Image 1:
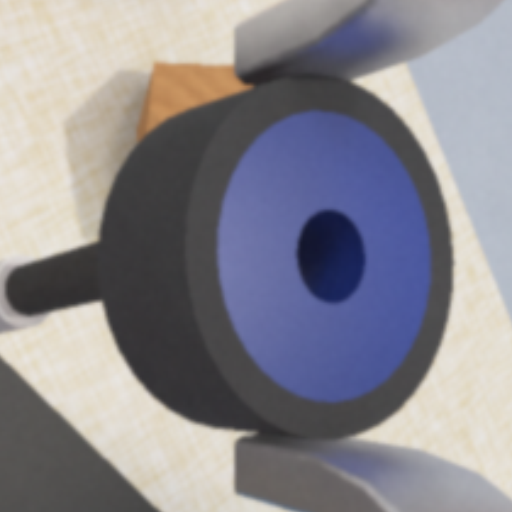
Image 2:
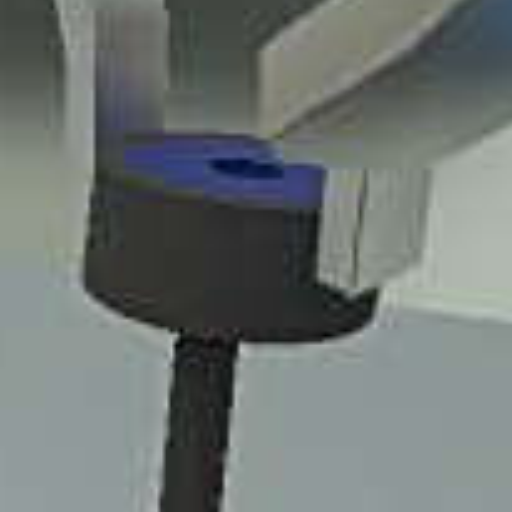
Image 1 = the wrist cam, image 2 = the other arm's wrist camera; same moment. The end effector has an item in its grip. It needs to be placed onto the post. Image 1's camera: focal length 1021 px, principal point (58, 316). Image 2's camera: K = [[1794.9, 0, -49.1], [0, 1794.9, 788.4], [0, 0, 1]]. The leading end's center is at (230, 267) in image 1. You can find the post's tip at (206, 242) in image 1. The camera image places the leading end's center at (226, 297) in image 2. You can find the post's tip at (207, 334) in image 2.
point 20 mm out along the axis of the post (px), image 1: (313, 214)
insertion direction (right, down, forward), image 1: [-0.50, 0.10, 0.86]
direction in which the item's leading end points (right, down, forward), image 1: [-0.50, 0.03, 0.86]
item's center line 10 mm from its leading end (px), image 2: (238, 225)
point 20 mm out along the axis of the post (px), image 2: (222, 190)
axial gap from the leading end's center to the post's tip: 6.4 mm
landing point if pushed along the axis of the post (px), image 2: (221, 342)
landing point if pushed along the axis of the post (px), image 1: (199, 274)
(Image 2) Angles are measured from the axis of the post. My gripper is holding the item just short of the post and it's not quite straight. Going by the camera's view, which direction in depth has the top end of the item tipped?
Toward the camera
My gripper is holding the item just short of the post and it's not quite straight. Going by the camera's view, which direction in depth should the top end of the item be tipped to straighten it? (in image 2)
Away from the camera
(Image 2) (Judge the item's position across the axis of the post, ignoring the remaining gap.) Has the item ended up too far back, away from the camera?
No
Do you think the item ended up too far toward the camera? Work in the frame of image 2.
Yes
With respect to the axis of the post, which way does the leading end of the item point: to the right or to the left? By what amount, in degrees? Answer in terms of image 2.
3° left
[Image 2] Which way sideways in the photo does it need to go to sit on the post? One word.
left
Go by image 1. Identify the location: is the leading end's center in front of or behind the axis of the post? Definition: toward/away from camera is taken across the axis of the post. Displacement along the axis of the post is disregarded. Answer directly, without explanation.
in front
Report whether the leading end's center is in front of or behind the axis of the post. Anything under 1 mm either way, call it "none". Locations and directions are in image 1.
in front
